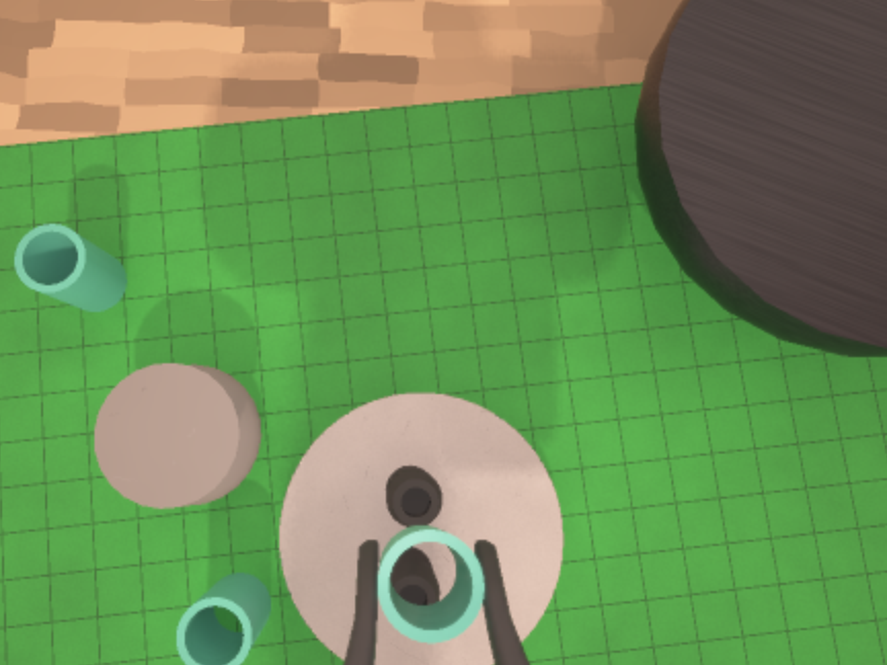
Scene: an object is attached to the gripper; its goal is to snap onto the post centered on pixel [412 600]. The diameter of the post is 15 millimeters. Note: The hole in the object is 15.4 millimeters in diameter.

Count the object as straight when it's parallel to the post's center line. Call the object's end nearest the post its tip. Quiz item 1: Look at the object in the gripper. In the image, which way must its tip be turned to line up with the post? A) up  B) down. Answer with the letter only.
A
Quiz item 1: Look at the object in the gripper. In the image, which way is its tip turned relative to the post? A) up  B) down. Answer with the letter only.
B
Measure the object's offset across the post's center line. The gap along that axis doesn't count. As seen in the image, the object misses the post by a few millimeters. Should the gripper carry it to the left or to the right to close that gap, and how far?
To the left, 1.6 mm
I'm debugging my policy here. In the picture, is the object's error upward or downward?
Upward
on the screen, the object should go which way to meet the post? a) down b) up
a
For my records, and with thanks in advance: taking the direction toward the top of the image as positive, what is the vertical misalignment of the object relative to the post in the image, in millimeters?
+10.3 mm
